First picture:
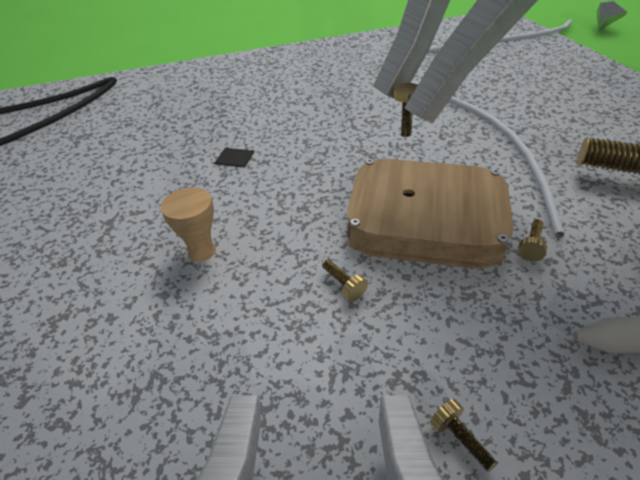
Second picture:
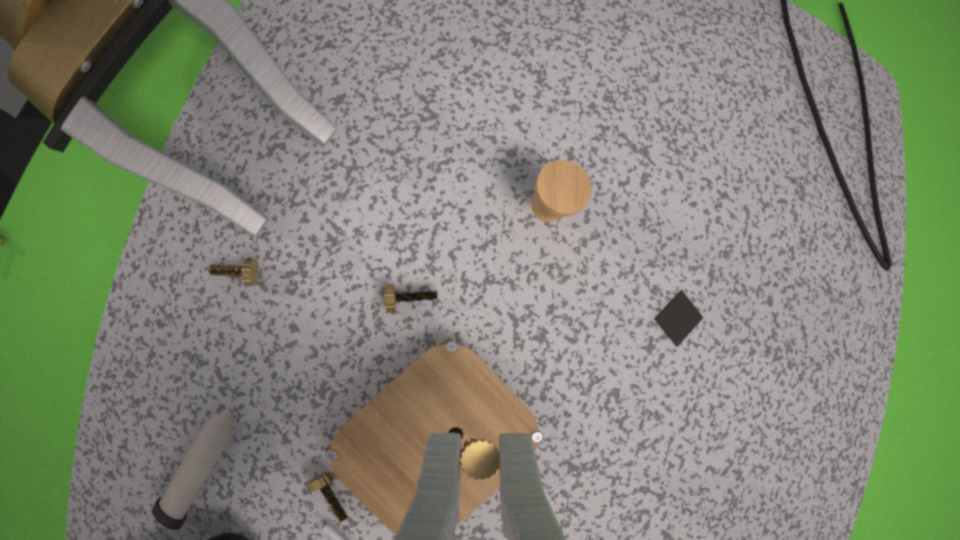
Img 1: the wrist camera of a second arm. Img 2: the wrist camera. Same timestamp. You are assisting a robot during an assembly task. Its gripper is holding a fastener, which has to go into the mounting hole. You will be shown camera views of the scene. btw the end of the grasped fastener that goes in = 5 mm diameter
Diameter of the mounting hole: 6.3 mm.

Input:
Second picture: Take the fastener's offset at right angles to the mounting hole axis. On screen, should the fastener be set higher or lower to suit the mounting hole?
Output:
lower

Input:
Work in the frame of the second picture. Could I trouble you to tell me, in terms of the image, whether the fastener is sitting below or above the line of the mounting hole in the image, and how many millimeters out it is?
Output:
Above, 2.6 mm

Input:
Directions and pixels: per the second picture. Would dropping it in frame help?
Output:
Yes

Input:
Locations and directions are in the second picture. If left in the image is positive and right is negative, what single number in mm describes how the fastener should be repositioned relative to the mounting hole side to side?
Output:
+3.3 mm

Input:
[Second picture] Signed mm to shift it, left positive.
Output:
3.3 mm

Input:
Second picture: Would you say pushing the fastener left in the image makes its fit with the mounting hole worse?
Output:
No

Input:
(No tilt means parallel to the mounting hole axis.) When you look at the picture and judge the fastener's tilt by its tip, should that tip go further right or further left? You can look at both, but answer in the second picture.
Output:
The tip should go further right.

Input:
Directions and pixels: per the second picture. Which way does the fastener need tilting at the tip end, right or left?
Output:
Right
